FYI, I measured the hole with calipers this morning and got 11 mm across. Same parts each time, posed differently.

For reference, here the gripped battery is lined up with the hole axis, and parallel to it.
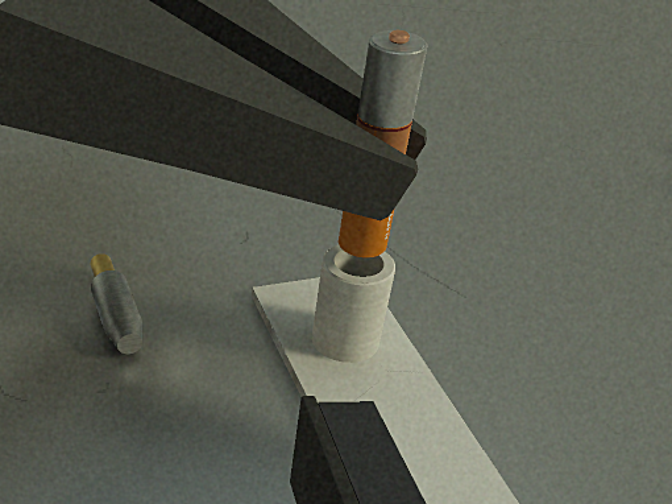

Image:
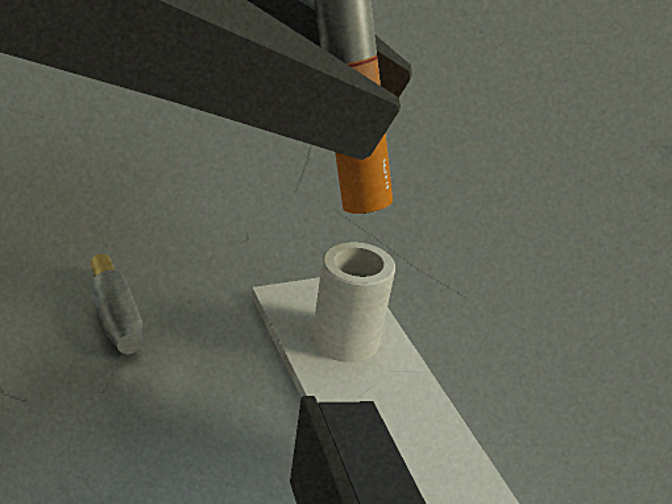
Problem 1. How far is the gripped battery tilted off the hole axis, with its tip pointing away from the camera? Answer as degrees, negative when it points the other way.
-13
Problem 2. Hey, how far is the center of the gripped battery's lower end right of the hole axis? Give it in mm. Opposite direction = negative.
-0.2
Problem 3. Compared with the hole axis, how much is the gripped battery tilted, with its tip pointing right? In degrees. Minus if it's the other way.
+16
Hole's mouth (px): [359, 261]
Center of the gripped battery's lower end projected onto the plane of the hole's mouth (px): [358, 257]

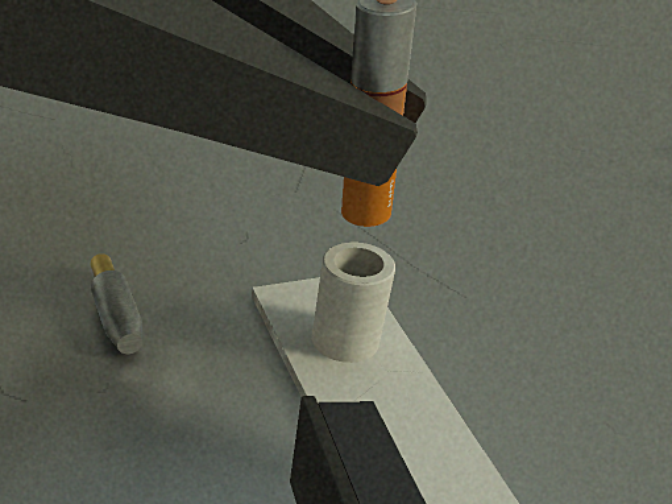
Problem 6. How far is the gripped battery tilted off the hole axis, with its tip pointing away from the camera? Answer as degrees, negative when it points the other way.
+3
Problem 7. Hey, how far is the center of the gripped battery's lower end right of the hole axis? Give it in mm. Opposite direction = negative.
-0.3
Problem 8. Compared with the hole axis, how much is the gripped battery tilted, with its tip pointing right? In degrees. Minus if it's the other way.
+4
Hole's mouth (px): [359, 261]
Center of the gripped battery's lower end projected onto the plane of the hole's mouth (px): [358, 257]

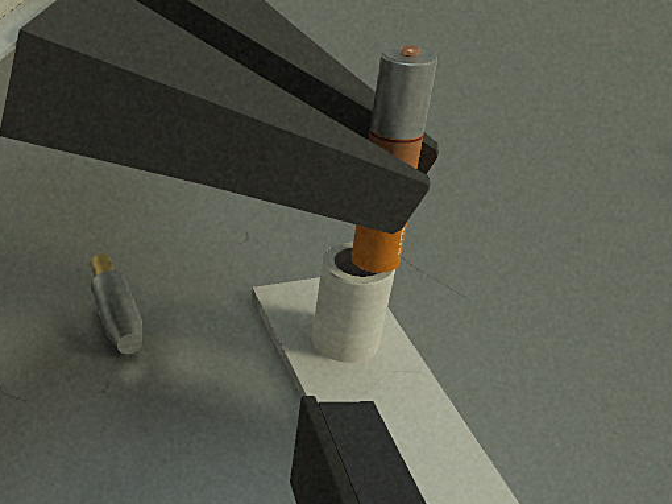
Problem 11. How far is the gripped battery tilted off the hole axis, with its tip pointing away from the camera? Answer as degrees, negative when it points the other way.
-6
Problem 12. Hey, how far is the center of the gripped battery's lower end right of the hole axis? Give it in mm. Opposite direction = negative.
+3.4
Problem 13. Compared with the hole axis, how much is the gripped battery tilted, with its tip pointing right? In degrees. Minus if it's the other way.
+1
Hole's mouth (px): [359, 261]
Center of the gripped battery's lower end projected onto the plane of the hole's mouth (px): [374, 264]

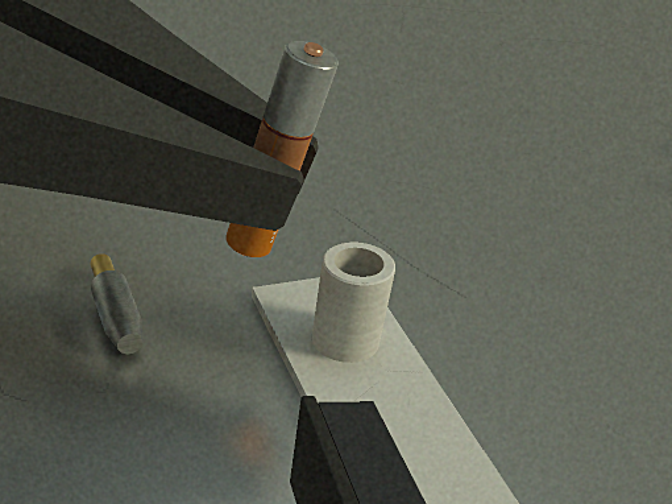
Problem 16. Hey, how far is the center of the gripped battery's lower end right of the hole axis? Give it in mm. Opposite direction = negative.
-24.8
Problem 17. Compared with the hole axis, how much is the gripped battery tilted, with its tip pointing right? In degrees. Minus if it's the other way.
-13
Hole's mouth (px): [359, 261]
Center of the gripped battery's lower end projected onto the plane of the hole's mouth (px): [247, 251]
